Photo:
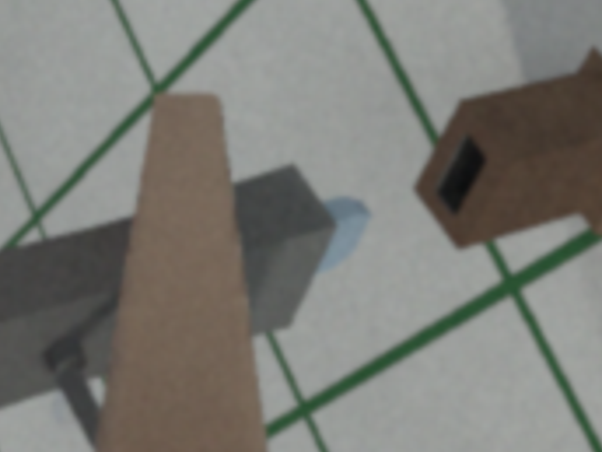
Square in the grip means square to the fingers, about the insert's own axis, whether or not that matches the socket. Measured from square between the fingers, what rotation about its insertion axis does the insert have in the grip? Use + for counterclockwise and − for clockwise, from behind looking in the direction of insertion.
-27°

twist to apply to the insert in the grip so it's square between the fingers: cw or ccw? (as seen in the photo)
ccw

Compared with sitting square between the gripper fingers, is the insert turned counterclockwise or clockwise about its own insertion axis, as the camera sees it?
Clockwise

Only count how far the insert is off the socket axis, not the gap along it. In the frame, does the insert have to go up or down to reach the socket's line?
It has to go up in the frame.

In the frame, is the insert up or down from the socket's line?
It's down from the line in the frame.

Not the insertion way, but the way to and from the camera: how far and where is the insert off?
3.1 mm too close to the camera

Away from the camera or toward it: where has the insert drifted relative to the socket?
Toward it

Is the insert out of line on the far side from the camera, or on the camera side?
On the camera side, 3.1 mm.
